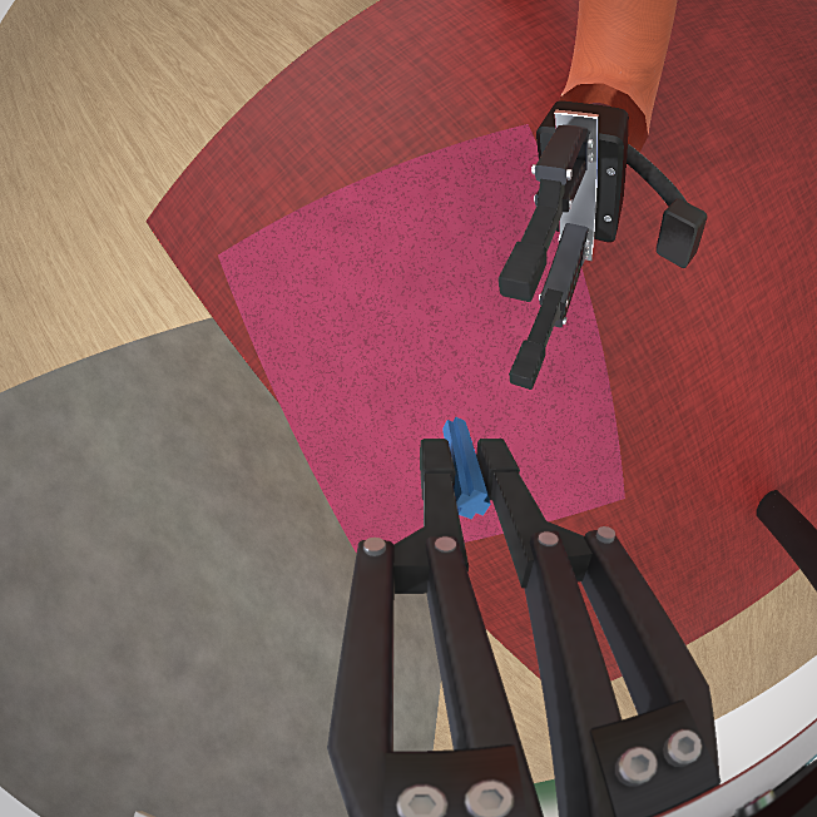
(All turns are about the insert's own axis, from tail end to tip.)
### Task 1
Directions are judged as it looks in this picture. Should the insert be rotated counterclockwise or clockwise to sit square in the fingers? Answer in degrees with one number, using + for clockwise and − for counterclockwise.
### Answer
-24
